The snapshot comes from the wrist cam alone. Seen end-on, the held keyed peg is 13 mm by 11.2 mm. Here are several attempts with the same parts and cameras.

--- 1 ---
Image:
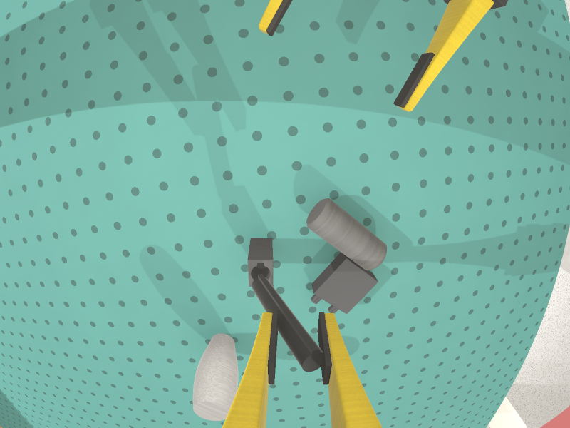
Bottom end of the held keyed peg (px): [260, 284]
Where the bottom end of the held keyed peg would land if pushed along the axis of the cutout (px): [260, 279]

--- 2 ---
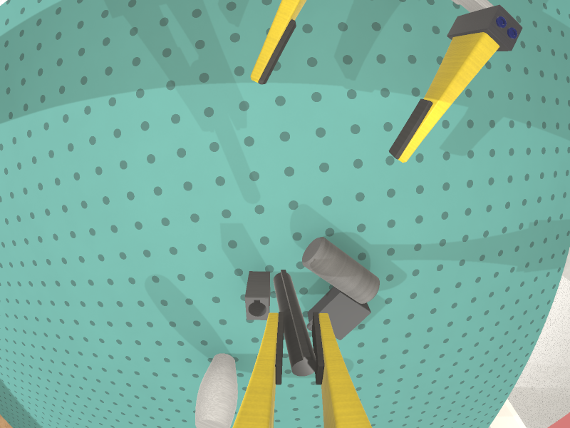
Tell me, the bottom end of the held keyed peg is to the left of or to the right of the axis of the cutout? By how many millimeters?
15.1 mm right
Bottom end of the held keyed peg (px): [282, 279]
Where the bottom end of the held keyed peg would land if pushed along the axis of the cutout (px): [282, 277]

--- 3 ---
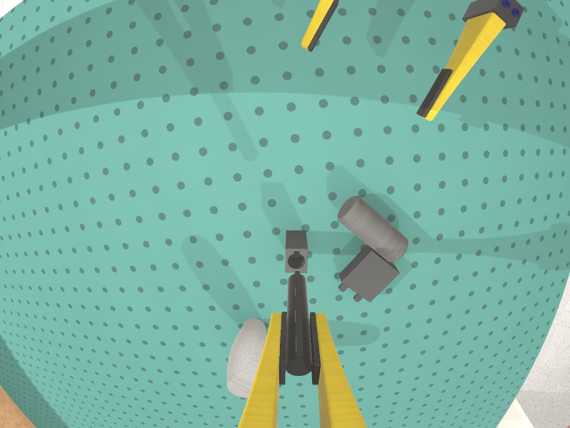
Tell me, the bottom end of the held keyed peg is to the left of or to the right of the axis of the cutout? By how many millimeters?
0.0 mm
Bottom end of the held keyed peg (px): [296, 281]
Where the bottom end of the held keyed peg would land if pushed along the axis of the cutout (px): [296, 261]

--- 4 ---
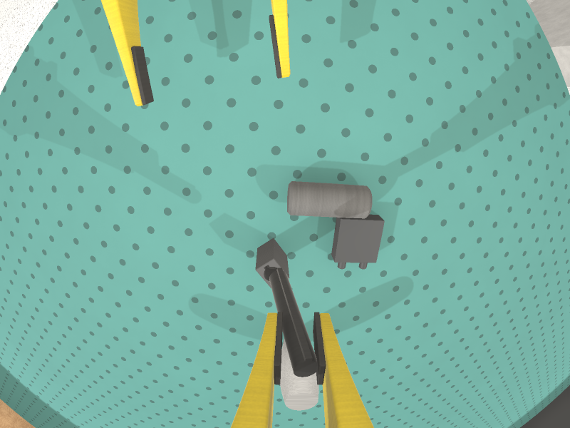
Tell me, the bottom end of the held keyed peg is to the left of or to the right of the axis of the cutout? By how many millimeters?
3.7 mm right
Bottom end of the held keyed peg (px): [278, 277]
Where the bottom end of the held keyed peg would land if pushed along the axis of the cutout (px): [277, 260]

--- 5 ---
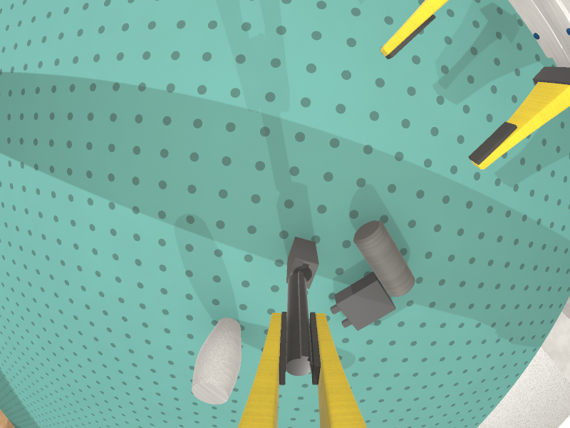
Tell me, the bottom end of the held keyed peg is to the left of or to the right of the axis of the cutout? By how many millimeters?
3.6 mm left
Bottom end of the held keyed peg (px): [296, 281]
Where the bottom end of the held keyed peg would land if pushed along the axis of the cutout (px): [296, 276]

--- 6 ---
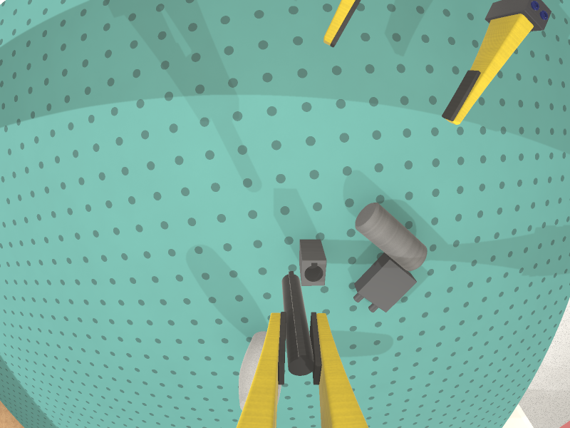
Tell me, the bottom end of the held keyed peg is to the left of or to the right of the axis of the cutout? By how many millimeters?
14.9 mm left
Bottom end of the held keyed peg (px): [290, 281]
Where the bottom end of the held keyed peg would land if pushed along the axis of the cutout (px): [290, 273]

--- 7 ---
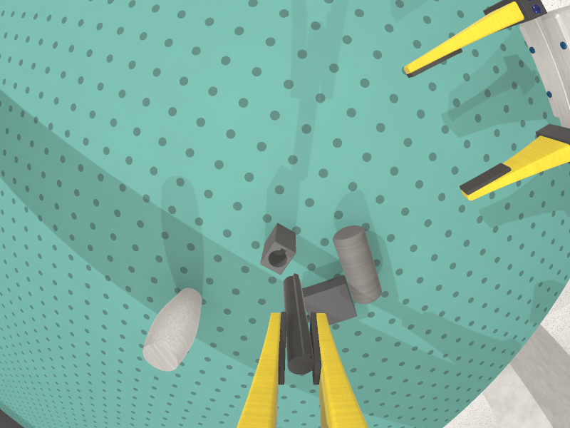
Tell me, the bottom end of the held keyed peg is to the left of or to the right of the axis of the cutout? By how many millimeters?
9.6 mm right
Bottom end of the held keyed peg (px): [292, 283]
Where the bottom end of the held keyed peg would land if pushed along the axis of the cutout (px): [292, 273]

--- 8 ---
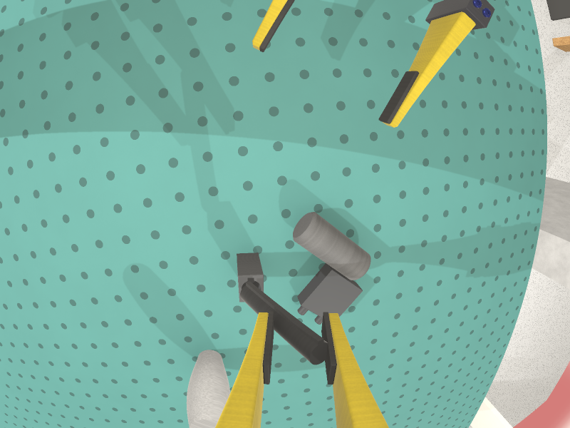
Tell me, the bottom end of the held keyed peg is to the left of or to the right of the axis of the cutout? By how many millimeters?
1.9 mm left
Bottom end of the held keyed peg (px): [248, 292]
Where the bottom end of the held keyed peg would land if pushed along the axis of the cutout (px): [248, 288]
